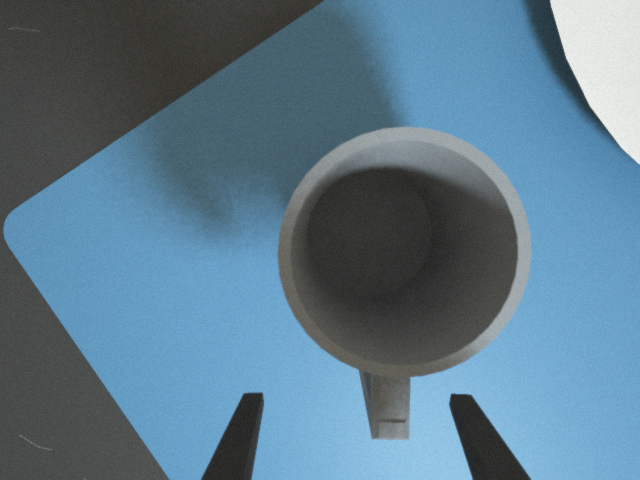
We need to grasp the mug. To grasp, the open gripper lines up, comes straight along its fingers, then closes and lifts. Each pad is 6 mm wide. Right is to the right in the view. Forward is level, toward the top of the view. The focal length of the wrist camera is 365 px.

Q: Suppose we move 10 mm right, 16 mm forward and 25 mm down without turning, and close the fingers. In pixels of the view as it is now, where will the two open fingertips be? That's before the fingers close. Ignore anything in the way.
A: [296, 331] and [455, 332]

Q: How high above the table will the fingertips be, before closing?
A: 36 mm

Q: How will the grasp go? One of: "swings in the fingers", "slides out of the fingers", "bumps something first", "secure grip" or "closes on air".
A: secure grip
